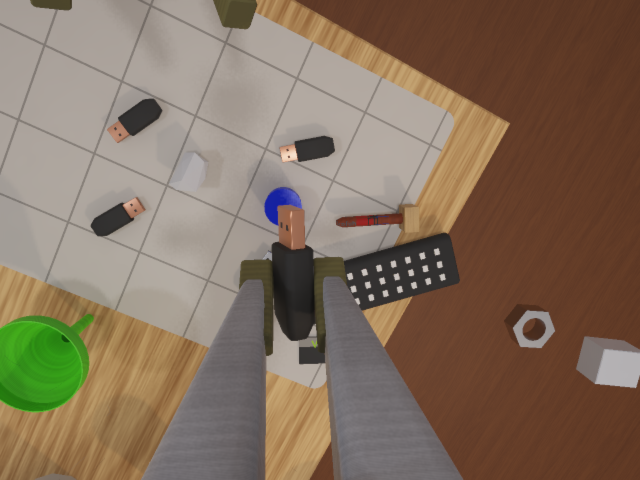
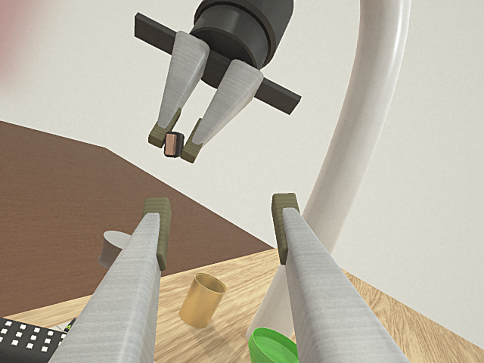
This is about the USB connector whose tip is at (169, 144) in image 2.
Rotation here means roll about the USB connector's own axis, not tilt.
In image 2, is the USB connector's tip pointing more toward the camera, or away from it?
toward
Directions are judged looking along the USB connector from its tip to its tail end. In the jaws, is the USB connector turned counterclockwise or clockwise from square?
counterclockwise
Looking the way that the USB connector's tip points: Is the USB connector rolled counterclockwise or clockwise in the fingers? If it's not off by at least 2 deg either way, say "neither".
clockwise
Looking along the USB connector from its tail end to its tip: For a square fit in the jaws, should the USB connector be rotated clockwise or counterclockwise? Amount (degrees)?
counterclockwise, 20 deg
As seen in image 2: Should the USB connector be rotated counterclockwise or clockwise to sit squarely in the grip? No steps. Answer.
clockwise
